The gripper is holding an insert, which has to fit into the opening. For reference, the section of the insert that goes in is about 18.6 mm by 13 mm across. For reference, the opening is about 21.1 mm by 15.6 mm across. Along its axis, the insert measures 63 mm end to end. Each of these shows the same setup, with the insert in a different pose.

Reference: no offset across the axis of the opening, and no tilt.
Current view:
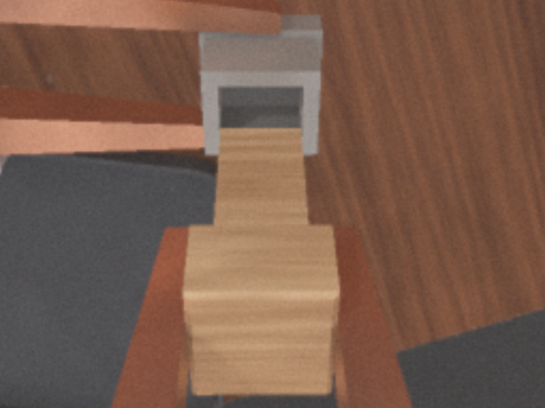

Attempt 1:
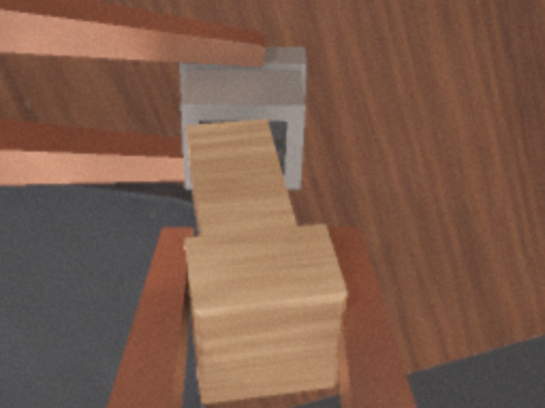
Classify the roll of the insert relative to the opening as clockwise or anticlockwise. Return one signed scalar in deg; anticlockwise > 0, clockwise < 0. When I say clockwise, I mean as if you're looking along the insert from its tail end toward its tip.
1

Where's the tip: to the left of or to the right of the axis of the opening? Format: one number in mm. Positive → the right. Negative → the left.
-3.7

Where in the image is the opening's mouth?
[243, 148]

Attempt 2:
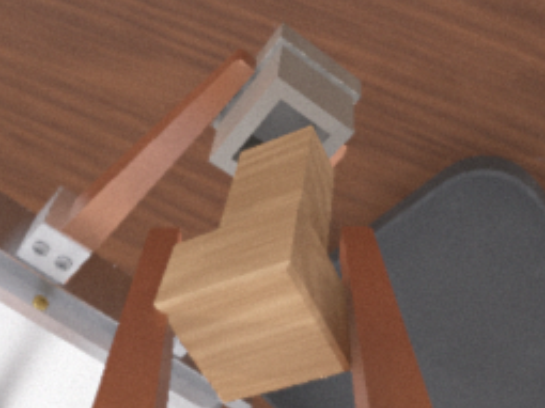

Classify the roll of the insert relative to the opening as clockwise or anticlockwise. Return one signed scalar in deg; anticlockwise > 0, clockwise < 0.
-27

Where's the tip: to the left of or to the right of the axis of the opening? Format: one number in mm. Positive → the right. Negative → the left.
2.2

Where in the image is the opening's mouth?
[280, 146]

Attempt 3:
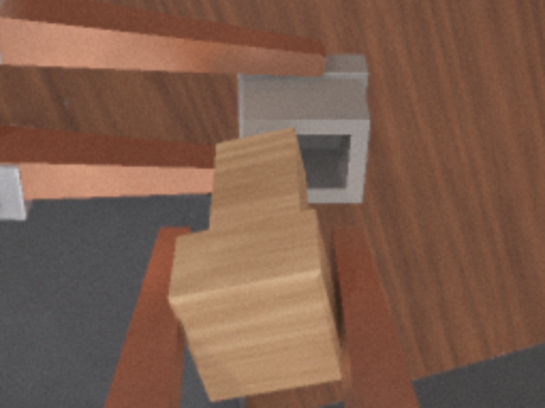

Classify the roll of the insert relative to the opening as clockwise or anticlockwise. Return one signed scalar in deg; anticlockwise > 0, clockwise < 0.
14

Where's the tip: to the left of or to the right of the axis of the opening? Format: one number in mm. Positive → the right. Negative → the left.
-10.2

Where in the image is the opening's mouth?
[304, 162]

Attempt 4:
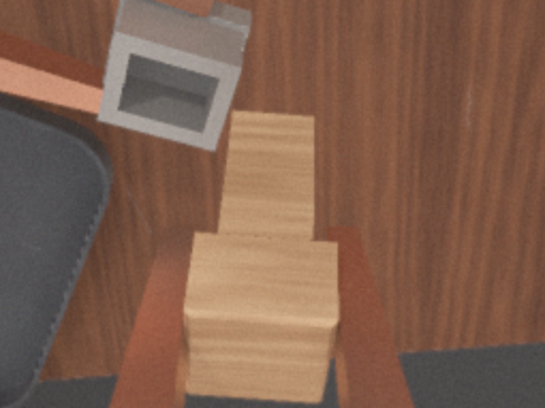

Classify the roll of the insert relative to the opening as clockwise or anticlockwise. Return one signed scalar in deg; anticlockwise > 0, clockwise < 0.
14

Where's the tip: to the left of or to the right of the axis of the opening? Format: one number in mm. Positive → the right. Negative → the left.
24.9

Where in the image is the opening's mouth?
[167, 94]

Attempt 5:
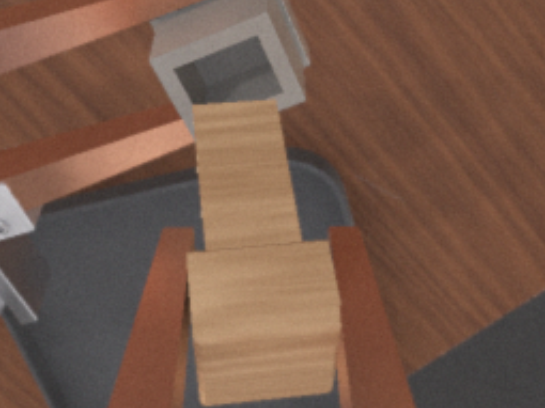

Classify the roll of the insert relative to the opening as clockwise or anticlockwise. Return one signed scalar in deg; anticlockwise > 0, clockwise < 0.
-23

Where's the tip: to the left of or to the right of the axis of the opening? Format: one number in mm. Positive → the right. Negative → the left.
1.8

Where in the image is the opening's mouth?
[229, 80]

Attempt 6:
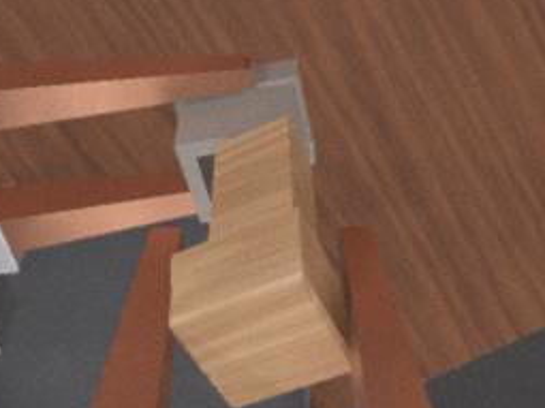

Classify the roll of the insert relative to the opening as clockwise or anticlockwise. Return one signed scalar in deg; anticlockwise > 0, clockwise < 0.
13

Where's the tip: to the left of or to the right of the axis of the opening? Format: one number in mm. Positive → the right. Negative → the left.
4.2

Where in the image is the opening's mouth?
[245, 175]

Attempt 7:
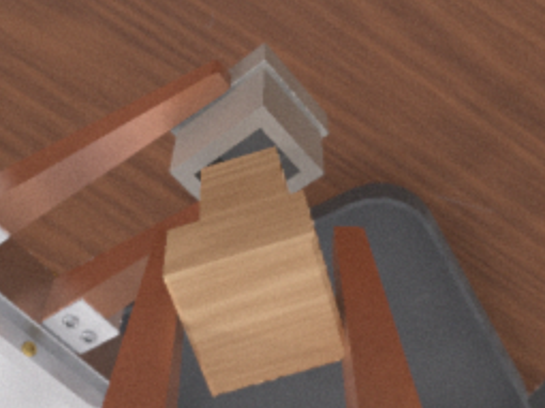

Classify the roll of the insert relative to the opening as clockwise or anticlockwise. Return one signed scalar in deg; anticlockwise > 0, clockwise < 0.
-23

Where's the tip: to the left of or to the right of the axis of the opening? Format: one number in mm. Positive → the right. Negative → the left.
-0.1

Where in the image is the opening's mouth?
[247, 173]
